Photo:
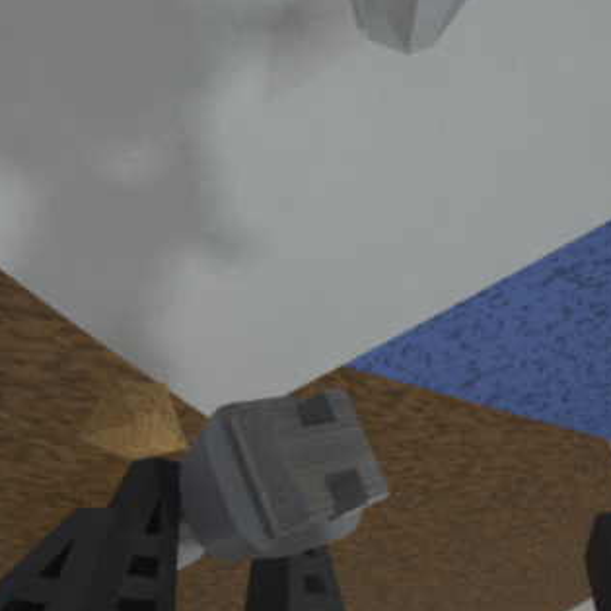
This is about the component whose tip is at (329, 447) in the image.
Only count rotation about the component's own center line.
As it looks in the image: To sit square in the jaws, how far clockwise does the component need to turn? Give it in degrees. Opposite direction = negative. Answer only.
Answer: 20
